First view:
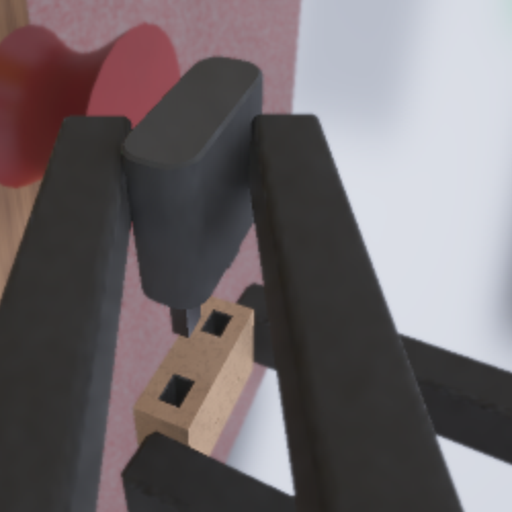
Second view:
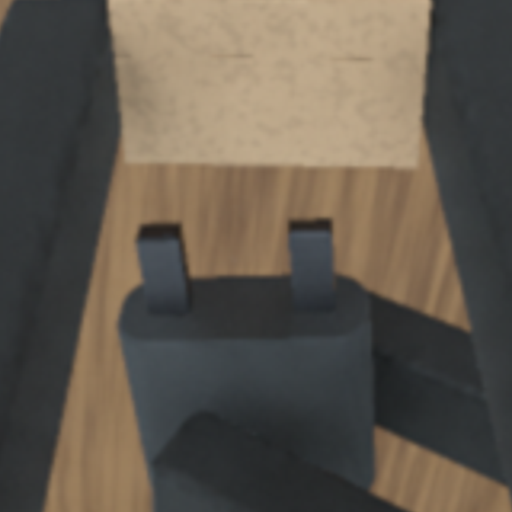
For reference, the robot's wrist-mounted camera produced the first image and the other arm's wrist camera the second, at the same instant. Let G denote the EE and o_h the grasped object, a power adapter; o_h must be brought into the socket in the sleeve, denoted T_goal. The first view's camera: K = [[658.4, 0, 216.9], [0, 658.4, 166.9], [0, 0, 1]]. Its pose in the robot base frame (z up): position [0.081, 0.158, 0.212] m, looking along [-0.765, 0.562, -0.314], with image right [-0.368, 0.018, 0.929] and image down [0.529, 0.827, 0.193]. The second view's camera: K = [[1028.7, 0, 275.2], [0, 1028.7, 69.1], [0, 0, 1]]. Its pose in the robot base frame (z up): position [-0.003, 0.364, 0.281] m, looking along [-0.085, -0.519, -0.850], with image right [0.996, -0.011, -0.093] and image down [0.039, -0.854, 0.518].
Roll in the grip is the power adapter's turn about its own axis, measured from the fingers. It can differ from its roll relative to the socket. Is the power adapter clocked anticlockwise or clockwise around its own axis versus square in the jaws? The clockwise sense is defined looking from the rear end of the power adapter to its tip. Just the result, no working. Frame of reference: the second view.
Clockwise

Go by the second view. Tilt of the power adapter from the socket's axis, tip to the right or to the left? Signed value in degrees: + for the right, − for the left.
-4

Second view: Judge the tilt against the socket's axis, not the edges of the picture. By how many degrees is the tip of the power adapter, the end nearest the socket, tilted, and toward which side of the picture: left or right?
4° to the left

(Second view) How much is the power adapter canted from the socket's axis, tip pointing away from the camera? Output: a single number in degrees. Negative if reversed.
+1

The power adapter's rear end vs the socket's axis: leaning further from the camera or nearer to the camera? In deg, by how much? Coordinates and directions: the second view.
Nearer, 1 deg
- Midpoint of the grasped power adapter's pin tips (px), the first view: (207, 291)
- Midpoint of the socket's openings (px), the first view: (197, 354)
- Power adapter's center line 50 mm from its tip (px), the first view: (197, 110)
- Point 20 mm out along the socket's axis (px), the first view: (195, 295)
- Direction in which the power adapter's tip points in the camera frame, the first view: [0.03, 0.79, 0.62]
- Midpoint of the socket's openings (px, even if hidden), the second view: (273, 134)
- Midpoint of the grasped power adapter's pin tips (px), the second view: (233, 227)
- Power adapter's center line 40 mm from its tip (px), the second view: (256, 419)
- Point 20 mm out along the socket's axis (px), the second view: (274, 247)
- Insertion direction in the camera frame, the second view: [-0.01, -0.86, -0.51]
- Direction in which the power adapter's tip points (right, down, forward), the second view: [-0.07, -0.86, -0.50]
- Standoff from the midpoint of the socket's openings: 16 mm
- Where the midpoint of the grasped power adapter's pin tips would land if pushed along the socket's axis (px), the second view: (229, 135)
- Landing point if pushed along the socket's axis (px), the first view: (209, 337)
